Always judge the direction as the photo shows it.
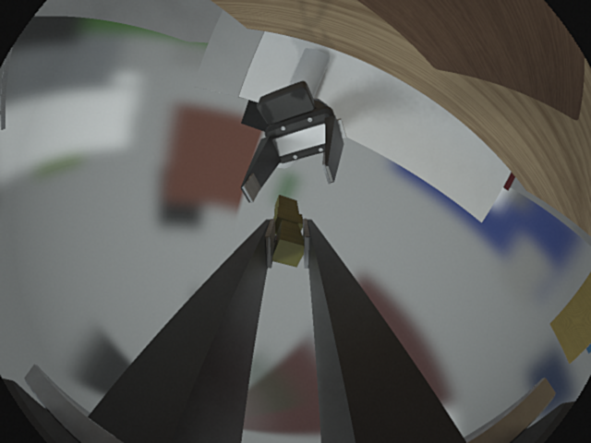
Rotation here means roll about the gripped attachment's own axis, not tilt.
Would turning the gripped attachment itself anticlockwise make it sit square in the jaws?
yes
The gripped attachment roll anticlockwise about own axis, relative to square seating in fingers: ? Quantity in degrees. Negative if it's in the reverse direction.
-21
